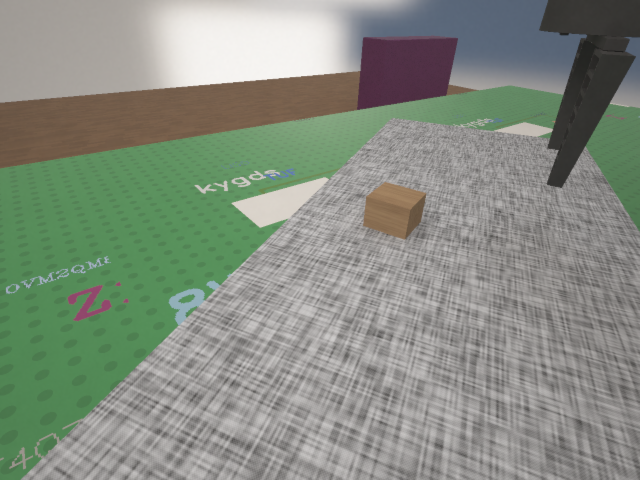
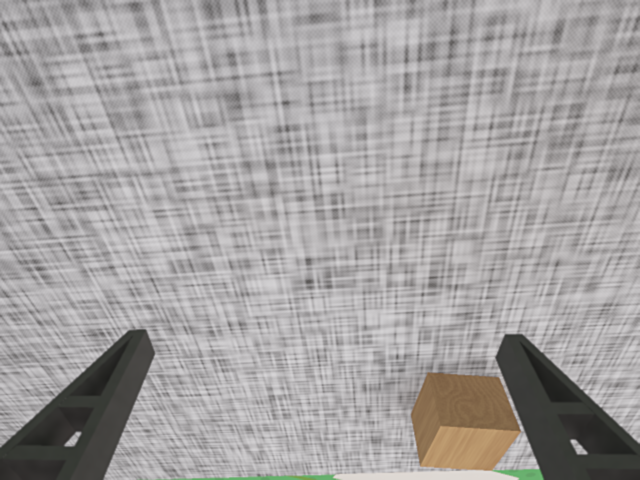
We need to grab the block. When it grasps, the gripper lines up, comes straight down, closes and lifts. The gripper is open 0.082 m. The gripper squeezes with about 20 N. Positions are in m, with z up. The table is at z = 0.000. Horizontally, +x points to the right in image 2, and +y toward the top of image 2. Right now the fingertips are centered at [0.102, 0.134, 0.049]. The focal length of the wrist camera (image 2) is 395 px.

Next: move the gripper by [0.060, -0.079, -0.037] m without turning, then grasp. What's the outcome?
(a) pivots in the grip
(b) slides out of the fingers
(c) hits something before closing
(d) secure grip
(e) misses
d

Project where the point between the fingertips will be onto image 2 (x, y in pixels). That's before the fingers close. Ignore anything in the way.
[465, 398]

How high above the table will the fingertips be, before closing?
0.012 m
